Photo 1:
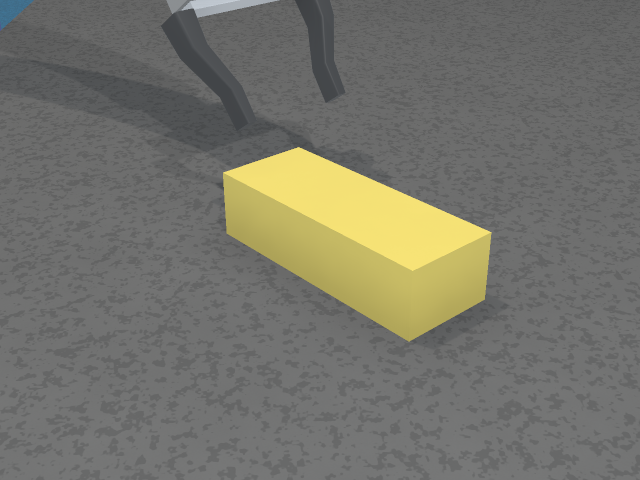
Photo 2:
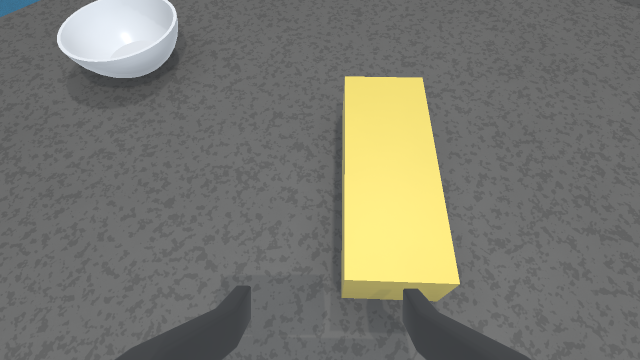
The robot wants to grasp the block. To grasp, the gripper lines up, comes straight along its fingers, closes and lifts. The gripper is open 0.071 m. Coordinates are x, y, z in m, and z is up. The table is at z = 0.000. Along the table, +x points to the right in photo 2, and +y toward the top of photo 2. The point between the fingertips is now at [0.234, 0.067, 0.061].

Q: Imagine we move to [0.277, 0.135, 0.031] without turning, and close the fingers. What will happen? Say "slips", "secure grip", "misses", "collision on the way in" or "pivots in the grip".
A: secure grip

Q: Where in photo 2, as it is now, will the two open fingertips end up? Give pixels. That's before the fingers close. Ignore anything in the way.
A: [336, 204] and [445, 205]

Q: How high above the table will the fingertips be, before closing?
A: 0.031 m

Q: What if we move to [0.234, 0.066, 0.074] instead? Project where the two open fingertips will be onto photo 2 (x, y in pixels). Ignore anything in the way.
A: [244, 299] and [409, 302]

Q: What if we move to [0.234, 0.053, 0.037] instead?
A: [257, 340] and [396, 343]
